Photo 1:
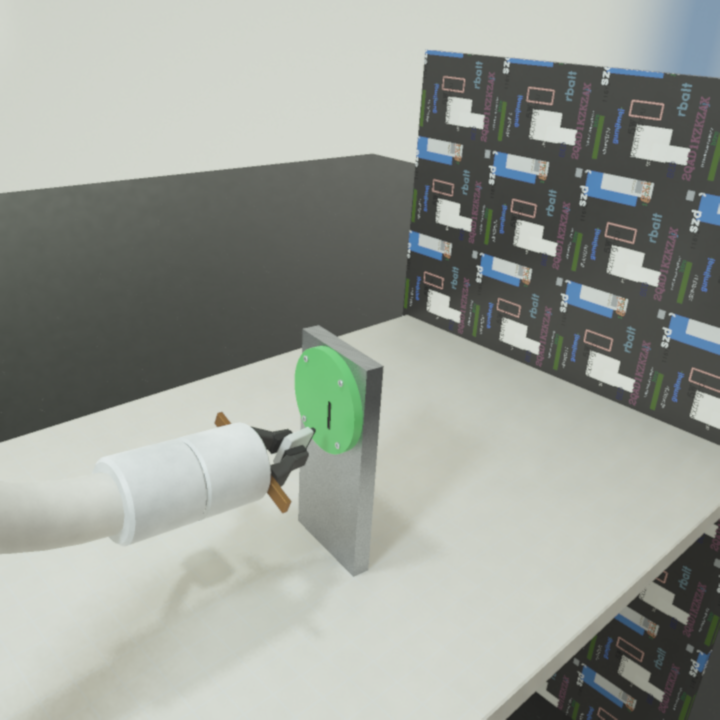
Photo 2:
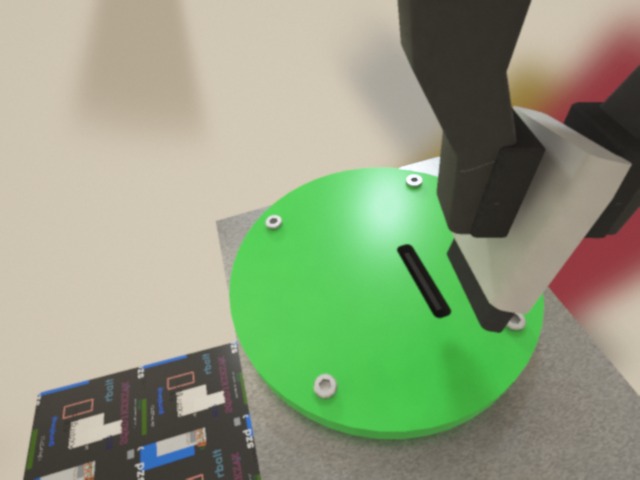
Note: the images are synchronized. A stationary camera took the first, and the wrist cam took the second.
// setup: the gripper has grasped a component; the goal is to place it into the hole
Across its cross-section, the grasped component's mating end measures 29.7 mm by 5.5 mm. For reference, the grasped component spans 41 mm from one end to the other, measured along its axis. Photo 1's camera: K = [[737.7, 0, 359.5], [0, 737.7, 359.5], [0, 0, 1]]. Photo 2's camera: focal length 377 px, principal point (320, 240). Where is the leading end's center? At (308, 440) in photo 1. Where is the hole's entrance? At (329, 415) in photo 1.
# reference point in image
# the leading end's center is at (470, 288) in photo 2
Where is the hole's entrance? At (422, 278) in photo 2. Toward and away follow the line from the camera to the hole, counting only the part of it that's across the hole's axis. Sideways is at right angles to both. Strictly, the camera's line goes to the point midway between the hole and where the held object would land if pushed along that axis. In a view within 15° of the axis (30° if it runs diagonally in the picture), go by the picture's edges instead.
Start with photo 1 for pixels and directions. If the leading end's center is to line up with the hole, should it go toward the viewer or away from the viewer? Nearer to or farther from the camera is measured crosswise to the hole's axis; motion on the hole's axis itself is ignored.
Toward
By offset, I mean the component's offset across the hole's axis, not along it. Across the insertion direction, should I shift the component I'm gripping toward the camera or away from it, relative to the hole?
I should shift it toward the camera.
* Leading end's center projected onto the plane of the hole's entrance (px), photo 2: (454, 328)
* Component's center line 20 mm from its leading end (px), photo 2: (509, 222)
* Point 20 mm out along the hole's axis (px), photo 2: (429, 240)
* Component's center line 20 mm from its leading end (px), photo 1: (295, 445)
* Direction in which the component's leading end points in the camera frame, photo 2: [-0.22, 0.81, 0.55]
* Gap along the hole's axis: 23 mm
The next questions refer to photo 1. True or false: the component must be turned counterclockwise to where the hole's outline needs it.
True
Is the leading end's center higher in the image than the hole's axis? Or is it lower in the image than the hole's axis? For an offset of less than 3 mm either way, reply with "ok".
Lower
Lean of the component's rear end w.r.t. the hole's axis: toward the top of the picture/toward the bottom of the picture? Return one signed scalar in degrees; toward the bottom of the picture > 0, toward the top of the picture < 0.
4.0
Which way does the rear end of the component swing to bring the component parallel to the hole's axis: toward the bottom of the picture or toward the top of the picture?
Up
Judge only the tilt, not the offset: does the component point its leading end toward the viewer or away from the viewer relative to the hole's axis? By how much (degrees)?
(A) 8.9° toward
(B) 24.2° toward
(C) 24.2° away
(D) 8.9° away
C
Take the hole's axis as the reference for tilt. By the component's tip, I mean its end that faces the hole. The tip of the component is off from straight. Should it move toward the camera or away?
toward
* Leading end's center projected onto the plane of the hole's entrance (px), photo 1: (328, 433)
